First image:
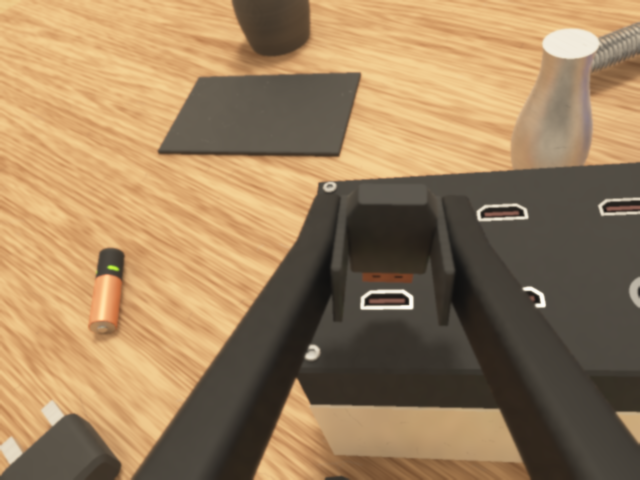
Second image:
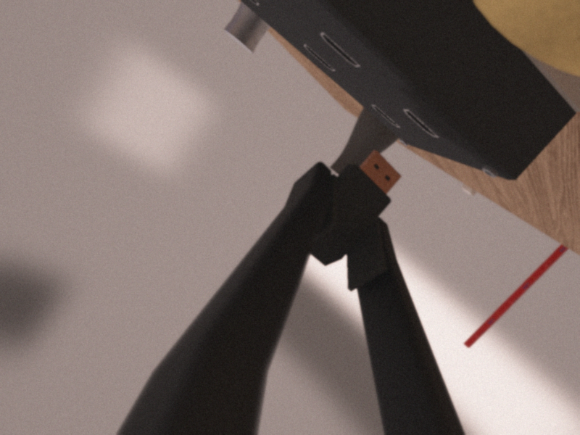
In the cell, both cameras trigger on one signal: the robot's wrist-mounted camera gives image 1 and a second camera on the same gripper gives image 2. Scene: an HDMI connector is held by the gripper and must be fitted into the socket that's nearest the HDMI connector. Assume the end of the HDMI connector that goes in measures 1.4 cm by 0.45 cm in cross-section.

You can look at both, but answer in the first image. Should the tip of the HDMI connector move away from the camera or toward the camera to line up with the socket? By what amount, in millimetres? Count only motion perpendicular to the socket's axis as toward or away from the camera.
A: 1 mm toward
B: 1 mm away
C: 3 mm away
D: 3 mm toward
C
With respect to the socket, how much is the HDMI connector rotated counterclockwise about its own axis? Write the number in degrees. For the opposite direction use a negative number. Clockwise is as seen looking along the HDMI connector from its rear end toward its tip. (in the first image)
0
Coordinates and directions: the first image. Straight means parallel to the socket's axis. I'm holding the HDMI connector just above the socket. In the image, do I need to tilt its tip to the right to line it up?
Yes
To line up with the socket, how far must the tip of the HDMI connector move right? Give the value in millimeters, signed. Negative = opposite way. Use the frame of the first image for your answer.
-1
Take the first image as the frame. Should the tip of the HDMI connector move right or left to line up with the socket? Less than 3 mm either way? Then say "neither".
neither
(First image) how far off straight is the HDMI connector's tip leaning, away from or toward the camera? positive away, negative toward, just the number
+11°
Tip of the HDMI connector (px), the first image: (387, 275)
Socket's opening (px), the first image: (386, 299)
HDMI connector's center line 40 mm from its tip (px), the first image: (391, 202)
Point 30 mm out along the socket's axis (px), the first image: (377, 242)
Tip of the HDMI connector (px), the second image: (386, 163)
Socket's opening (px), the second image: (419, 123)
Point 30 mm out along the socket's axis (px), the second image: (367, 188)
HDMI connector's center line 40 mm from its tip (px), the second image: (315, 246)
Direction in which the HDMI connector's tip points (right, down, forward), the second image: [0.65, -0.76, 0.00]
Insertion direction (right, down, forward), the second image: [0.60, -0.77, -0.20]
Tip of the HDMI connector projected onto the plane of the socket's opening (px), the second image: (420, 121)
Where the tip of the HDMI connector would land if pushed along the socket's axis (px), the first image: (391, 308)
